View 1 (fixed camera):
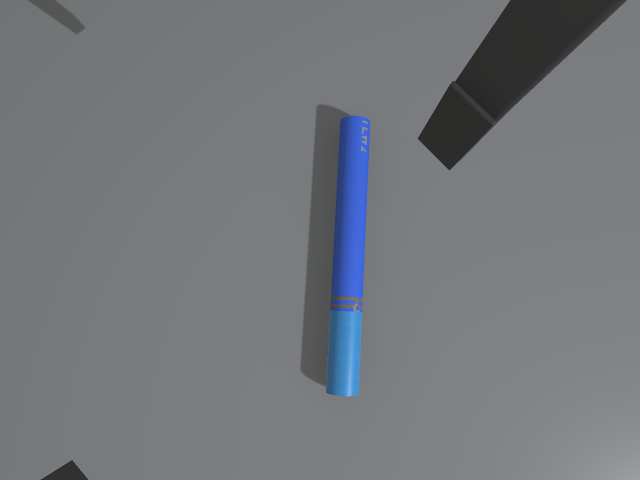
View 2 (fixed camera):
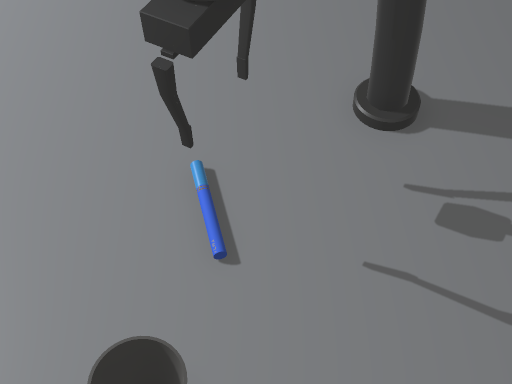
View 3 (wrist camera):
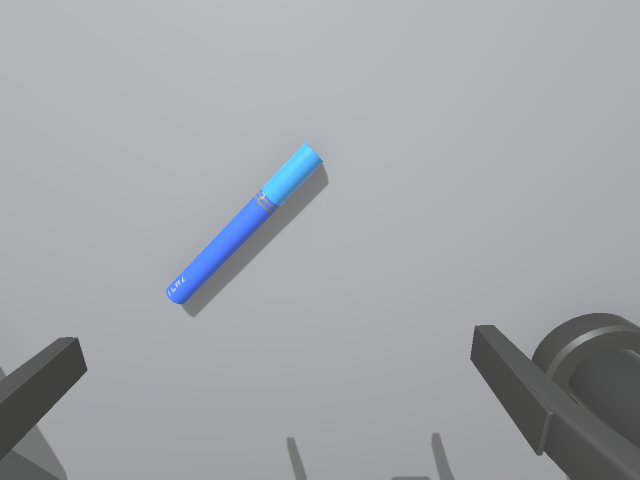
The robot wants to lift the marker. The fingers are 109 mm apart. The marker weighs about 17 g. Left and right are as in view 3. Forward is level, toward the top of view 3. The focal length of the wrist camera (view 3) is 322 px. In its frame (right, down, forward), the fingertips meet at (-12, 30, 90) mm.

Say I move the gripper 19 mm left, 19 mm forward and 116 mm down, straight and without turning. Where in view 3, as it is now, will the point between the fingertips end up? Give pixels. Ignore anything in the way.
(265, 200)

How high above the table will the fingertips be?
23 mm

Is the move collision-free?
Yes
